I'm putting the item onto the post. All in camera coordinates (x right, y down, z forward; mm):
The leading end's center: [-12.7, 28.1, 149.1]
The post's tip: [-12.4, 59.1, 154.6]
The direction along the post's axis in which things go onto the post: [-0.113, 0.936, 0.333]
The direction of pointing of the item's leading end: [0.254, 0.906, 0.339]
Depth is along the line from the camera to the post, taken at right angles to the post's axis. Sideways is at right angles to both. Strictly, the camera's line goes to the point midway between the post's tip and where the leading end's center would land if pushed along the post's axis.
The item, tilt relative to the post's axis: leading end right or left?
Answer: right
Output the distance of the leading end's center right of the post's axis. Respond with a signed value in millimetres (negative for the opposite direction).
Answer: -3.7
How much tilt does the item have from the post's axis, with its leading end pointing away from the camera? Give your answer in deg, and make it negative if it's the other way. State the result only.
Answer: 1
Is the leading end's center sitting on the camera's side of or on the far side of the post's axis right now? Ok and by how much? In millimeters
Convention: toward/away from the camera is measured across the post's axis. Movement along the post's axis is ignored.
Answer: far side, 5.3 mm
